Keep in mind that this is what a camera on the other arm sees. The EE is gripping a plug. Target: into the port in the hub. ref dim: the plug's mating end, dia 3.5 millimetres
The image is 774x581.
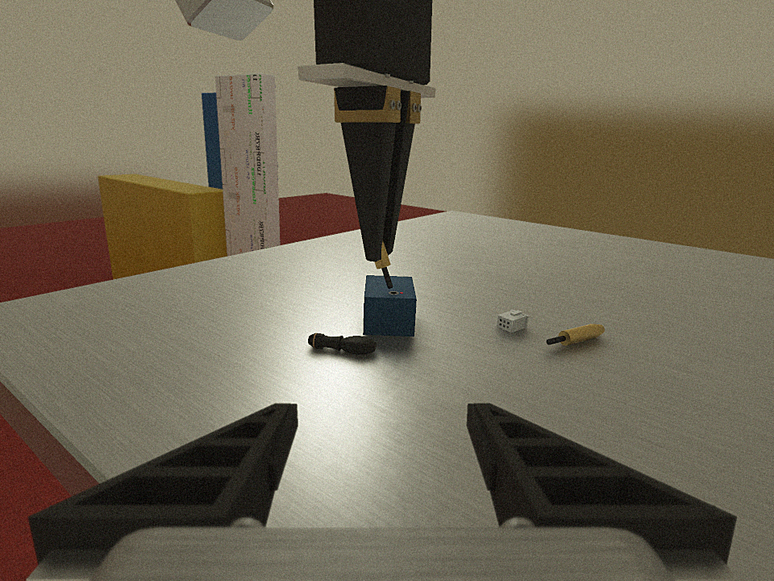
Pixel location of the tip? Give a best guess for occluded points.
(390, 288)
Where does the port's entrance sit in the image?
(393, 293)
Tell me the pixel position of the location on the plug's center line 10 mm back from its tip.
(385, 272)
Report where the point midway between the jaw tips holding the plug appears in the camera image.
(379, 257)
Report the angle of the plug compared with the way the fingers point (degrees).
20 degrees
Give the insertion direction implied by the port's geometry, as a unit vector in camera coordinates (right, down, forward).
[-0.04, 0.95, 0.32]
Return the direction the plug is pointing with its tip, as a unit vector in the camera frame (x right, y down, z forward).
[0.31, 0.94, 0.17]
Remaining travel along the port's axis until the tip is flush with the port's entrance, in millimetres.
3 mm
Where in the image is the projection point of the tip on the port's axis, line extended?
(394, 288)
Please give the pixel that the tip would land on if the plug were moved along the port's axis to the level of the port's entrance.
(390, 292)
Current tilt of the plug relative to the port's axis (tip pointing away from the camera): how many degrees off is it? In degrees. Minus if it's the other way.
-8
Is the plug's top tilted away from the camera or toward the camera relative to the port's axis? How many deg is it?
Away, 8 degrees
